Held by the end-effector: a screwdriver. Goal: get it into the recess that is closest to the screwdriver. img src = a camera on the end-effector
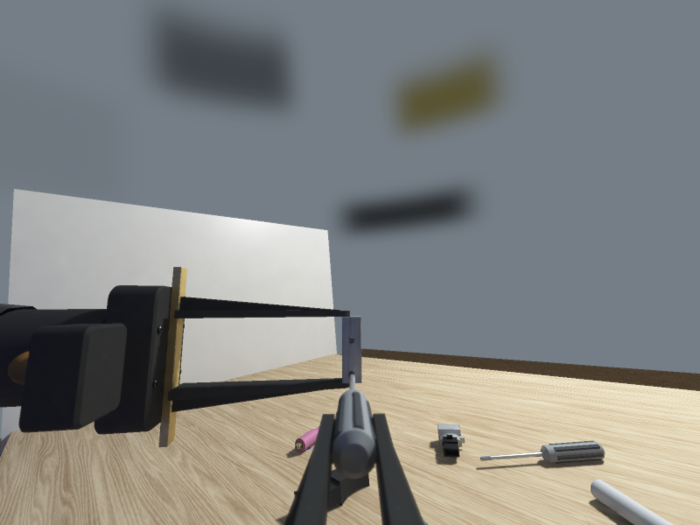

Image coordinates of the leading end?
x=352, y=376

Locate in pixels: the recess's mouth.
x=351, y=374

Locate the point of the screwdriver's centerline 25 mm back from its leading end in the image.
x=352, y=384

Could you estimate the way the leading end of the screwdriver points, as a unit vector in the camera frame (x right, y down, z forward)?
[-0.02, 0.15, 0.99]

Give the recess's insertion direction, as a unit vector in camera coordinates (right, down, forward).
[-0.01, 0.14, 0.99]

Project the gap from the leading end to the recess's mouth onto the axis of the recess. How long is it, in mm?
Can't tell exactly when looking along the axis: about 0 to 5 mm. A side view would settle it.

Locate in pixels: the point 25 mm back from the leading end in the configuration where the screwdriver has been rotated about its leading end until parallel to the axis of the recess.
x=352, y=385

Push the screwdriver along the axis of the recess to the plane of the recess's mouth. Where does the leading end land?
x=352, y=376

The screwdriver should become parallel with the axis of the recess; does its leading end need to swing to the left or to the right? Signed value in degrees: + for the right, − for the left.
1

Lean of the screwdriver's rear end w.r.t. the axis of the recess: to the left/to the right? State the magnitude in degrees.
1 degree right

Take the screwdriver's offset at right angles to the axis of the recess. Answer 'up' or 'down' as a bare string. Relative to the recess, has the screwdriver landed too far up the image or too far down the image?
down

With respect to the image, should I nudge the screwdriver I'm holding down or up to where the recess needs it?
up

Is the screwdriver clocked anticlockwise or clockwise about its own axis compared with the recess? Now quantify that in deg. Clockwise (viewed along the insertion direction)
Can't tell exactly from this view: probably between 43 degrees clockwise and 1 degree anticlockwise. I'd look again from closer, or from another side.
